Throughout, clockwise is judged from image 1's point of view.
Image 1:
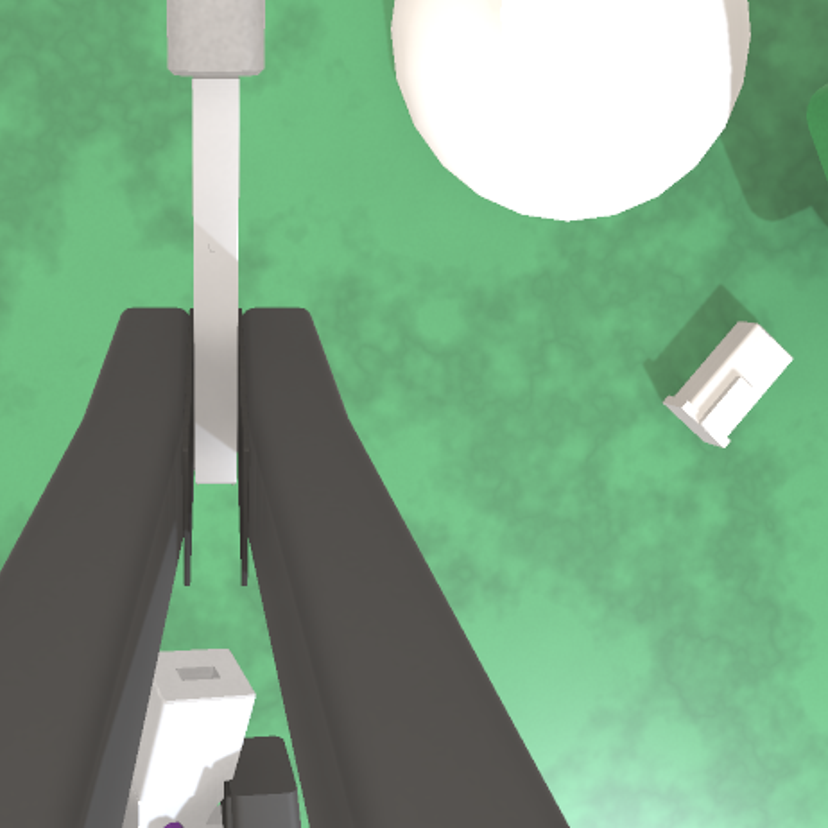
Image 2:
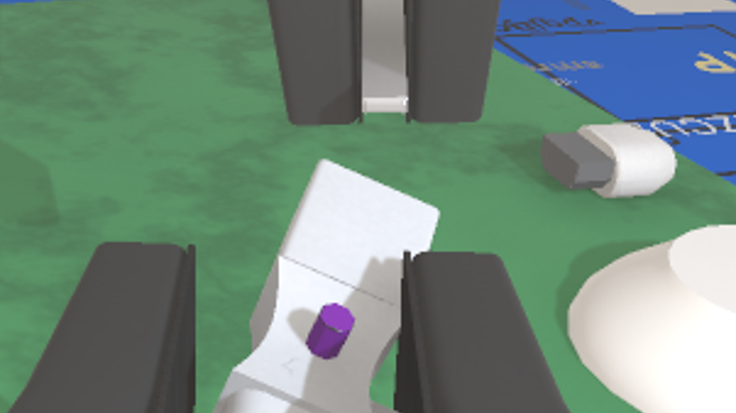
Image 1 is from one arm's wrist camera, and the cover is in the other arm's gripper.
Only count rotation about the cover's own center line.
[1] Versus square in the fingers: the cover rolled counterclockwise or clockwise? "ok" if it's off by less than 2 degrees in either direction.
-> counterclockwise

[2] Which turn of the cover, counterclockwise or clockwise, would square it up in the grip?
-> clockwise
